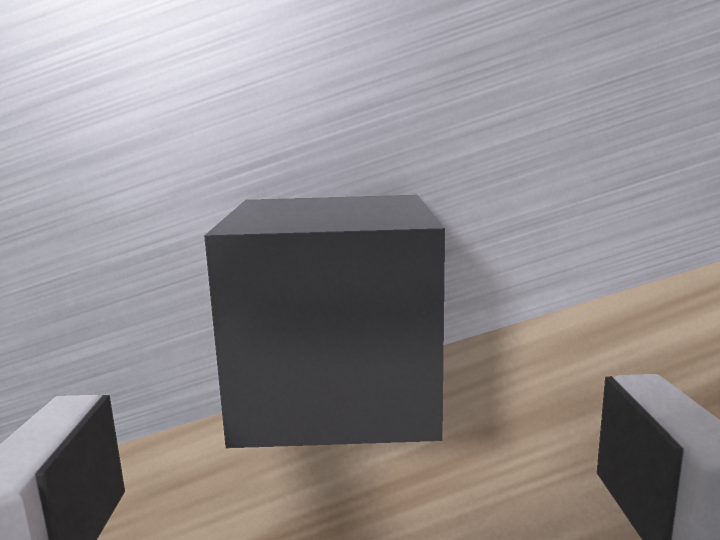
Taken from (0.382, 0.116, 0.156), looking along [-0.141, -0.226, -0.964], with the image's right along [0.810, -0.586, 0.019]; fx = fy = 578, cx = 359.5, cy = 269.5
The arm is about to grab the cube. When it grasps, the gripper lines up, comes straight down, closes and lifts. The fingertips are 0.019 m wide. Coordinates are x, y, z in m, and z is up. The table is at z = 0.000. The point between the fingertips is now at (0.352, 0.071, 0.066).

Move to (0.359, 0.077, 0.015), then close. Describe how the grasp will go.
It's held firmly, and lifts cleanly.
